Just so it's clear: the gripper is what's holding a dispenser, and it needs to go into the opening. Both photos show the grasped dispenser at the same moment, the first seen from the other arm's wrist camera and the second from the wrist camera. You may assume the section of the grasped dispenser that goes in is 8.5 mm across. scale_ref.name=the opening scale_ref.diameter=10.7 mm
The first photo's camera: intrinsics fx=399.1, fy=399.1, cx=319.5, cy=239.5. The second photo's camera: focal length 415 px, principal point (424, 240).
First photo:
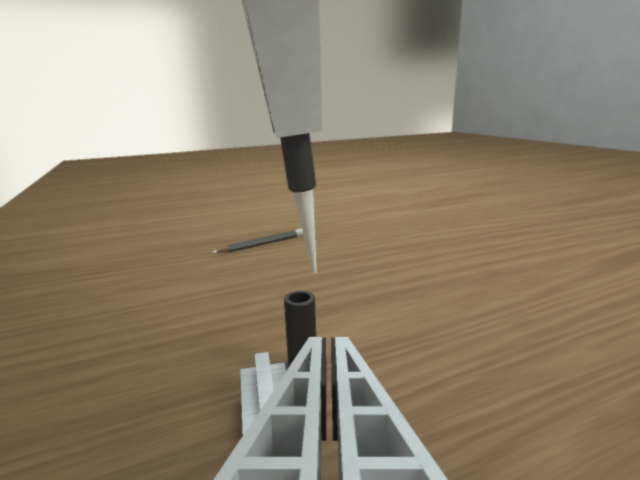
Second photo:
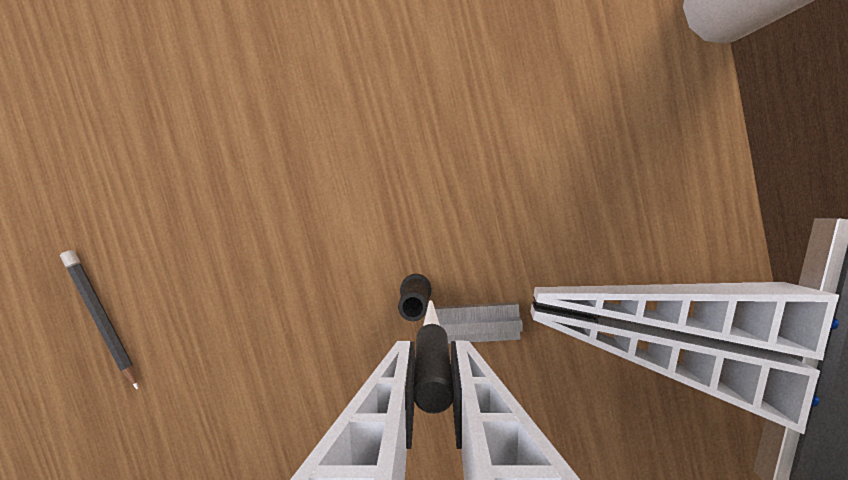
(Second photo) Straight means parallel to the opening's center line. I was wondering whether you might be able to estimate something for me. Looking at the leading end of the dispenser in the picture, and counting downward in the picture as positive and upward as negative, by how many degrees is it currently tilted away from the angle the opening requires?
-6°
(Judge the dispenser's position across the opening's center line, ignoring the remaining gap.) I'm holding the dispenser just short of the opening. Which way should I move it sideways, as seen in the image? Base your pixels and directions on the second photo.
Left.
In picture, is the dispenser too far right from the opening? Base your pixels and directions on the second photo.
Yes
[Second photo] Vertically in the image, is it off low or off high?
High
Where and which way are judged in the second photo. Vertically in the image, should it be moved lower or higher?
Lower
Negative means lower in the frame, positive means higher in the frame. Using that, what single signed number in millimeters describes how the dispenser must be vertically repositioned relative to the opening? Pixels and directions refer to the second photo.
-6.8 mm
